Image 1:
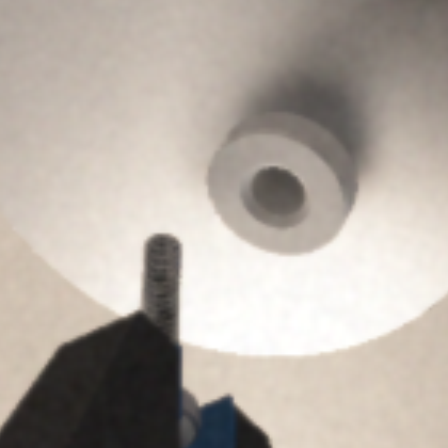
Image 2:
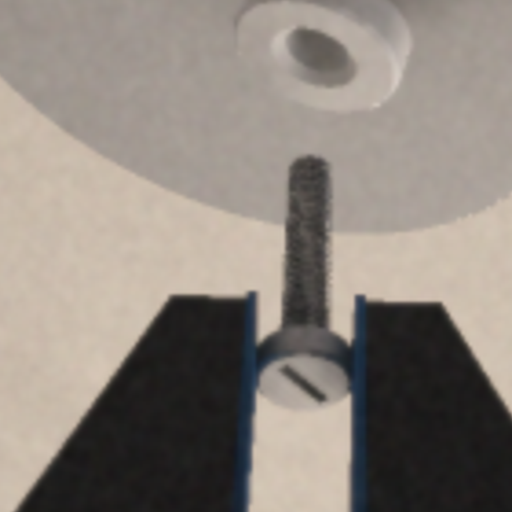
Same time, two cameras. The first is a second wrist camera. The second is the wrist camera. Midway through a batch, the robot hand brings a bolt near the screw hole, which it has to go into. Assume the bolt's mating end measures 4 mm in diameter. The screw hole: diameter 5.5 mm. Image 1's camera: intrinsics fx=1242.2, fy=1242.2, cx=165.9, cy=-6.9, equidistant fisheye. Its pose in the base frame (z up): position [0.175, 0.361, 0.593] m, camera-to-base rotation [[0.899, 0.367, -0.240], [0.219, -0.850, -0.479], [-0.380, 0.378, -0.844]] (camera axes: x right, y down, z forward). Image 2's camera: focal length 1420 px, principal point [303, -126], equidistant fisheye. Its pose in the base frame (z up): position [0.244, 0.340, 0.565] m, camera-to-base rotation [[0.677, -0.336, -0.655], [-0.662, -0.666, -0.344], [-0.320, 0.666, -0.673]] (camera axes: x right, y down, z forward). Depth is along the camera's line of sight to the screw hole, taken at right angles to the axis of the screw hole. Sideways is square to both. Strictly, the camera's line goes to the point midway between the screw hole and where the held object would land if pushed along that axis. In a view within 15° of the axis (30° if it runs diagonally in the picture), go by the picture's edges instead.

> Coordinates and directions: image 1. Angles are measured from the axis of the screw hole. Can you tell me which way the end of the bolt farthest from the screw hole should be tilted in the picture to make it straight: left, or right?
Left

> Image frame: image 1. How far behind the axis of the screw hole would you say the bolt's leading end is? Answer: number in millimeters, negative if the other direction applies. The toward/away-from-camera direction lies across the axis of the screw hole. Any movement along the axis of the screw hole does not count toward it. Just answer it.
+11

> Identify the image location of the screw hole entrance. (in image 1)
[275, 196]

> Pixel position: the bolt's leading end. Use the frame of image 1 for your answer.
[162, 246]

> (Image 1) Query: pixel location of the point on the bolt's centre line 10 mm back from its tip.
[159, 317]

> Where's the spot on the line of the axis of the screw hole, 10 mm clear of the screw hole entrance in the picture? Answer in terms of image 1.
[240, 253]

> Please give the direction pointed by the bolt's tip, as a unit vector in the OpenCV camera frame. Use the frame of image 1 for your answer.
[0.02, -0.51, 0.86]

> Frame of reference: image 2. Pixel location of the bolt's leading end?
[310, 170]

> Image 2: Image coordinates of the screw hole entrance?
[313, 58]

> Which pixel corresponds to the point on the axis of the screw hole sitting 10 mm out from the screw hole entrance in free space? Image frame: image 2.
[273, 154]

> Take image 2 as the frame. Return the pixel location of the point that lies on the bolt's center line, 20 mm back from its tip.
[305, 343]

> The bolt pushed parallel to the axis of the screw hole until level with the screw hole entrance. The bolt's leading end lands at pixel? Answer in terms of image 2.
[318, 150]

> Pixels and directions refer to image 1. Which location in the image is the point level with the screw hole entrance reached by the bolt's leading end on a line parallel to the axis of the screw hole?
[171, 234]
